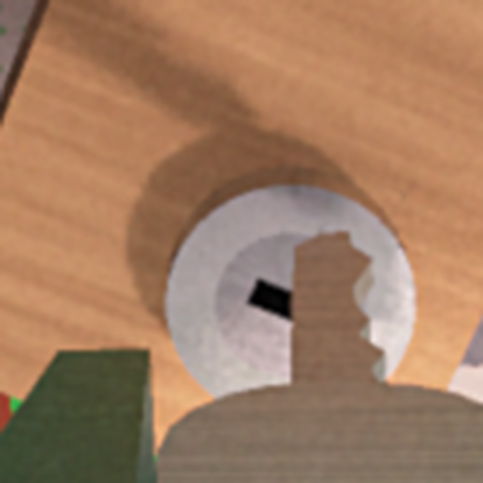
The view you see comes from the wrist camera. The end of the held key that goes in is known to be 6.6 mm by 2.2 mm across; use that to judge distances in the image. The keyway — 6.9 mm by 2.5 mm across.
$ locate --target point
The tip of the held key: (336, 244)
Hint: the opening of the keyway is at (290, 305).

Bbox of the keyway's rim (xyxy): [246, 277, 334, 334]
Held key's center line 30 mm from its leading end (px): (340, 407)
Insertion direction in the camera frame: [0.10, -0.25, 0.96]
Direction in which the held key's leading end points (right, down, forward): [0.14, -0.35, 0.92]
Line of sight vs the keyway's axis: 16 deg
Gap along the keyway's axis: 7.0 mm
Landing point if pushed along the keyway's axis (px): (332, 223)
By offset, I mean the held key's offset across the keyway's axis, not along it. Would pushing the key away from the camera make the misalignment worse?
No
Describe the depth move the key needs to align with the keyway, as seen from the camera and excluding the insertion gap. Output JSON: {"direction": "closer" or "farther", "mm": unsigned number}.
{"direction": "farther", "mm": 6.5}
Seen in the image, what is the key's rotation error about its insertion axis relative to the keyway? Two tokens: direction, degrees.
anticlockwise 25
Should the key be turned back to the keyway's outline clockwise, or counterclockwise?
clockwise
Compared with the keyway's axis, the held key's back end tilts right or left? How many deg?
Left, 3 deg
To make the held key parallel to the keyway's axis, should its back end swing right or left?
Right
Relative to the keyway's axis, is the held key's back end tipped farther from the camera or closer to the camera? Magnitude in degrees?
Farther, 6 deg
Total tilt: 7 deg
